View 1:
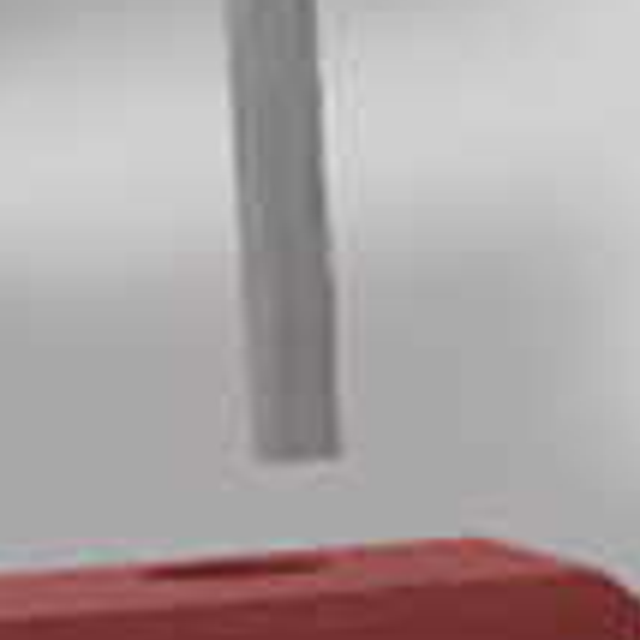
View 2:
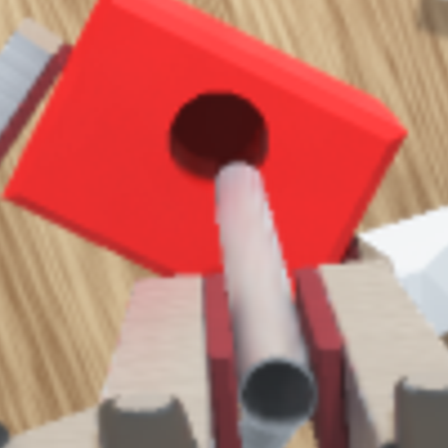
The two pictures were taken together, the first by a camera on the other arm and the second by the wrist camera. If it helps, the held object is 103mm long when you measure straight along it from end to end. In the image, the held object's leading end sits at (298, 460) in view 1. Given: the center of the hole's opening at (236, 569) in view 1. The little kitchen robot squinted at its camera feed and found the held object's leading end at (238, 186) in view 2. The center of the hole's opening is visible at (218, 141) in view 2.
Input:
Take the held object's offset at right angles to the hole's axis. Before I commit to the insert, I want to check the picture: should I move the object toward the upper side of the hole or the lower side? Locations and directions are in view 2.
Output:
Move it toward the upper side in the picture.
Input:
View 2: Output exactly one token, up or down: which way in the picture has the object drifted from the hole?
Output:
down
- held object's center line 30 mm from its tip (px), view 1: (275, 88)
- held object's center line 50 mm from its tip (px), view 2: (252, 261)
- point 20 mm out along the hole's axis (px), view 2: (221, 162)
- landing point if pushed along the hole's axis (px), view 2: (236, 176)
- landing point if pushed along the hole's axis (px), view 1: (305, 568)
